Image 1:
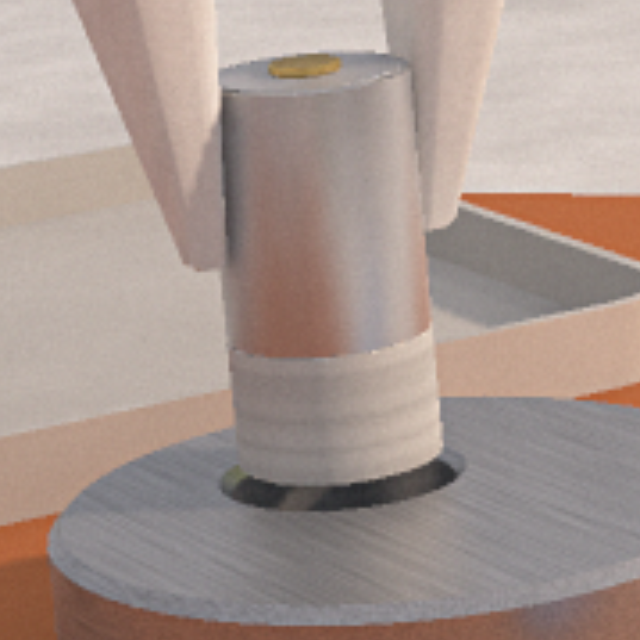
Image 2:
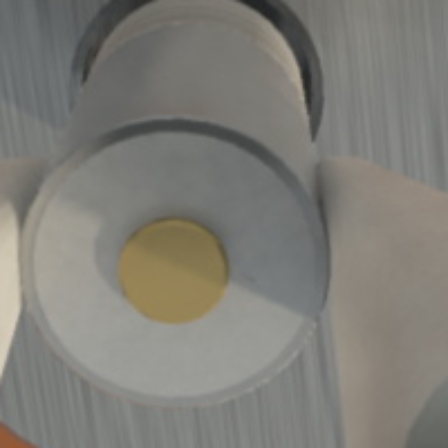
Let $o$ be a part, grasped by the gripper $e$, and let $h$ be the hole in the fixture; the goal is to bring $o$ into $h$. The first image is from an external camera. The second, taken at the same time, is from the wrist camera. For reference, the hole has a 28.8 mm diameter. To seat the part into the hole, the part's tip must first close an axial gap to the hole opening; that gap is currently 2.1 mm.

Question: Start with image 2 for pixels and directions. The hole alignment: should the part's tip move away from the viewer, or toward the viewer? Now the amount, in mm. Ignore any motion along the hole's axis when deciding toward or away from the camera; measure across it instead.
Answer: Away, 0.3 mm
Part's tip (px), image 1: (340, 456)
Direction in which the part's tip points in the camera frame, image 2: [0.00, -0.21, 0.98]
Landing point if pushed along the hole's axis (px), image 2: (196, 92)
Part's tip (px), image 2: (196, 97)
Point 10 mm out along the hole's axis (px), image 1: (336, 397)
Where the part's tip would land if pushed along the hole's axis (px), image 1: (342, 472)
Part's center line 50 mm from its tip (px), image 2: (174, 267)
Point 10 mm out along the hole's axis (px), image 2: (193, 118)
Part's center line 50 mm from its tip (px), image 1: (305, 71)
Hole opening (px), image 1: (343, 473)
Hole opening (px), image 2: (196, 94)
